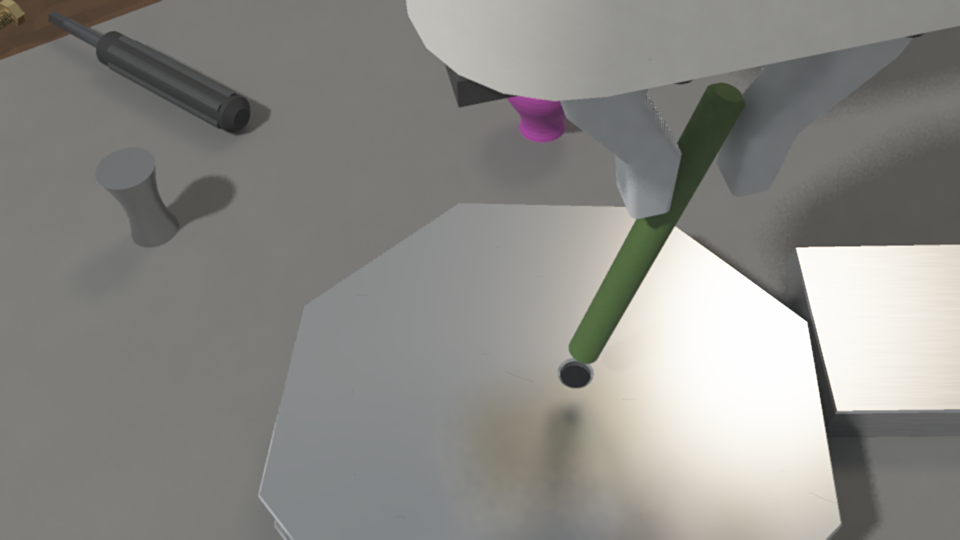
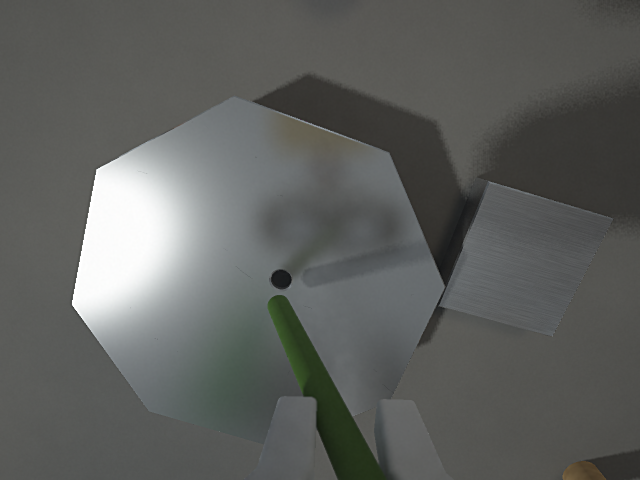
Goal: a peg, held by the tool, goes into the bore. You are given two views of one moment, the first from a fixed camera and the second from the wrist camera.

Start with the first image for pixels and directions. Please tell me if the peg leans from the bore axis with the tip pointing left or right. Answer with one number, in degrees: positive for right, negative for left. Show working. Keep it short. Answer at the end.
Tip at (582, 353)
50 mm back along its center line: (667, 200)
If it were straight, that would be at (591, 209)
The difference has a component of 76.6 px right
At about 5.23 px/mm, that's 76.6 / 5.23 = 14.6 mm
Its rear end leans asin(14.6 / 50) = 17° that way, so its tip points left
So: -17

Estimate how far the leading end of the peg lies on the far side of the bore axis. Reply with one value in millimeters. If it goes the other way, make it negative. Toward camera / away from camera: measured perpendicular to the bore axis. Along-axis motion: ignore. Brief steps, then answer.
The first image: tip at (582, 353), bore at (575, 373)
The second image: tip at (277, 303), bore at (281, 280)
Let g be the gap along the axis, d the offset away from the first image's camera, and s the offset to the right in the first image
s ≈ 1.3 mm
In the first image it looks 4.6 mm out along the axis: 0.53 g + 0.85 d = 4.6
In the second image it looks 7.9 mm out along the axis: 0.4 g - 0.91 d + 0.1 s = 7.9
Solving: g = 13.1 mm, d = -2.8 mm
So: -2.8

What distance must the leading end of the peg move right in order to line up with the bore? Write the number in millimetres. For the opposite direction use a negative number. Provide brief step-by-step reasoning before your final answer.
Tip at (582, 353), bore at (575, 373)
Gap along the axis ≈ 13.1 mm
Pushed straight in, it lands at (580, 383)
Its miss has a component of 5.2 px right
Scale that way ≈ 4.12 px/mm
Offset = 5.2 / 4.12 = 1.3 mm
So: -1.3

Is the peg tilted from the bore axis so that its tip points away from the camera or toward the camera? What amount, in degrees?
7 degrees toward
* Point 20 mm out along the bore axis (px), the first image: (578, 326)
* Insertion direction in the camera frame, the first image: [0.05, 0.62, 0.78]
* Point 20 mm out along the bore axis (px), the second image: (274, 304)
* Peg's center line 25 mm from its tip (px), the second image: (296, 342)
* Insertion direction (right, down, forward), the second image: [0.01, -0.28, 0.96]
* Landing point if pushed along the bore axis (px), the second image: (281, 288)
